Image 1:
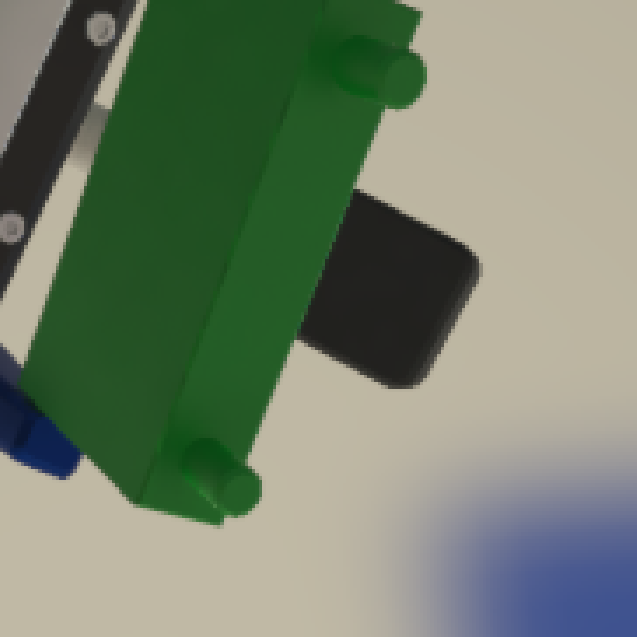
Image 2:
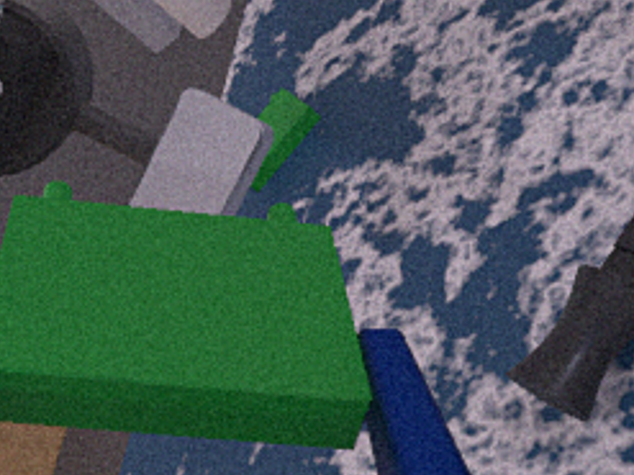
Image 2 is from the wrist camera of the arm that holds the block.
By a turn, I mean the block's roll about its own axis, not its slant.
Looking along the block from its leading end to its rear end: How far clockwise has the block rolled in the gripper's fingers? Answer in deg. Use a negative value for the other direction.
-6.7
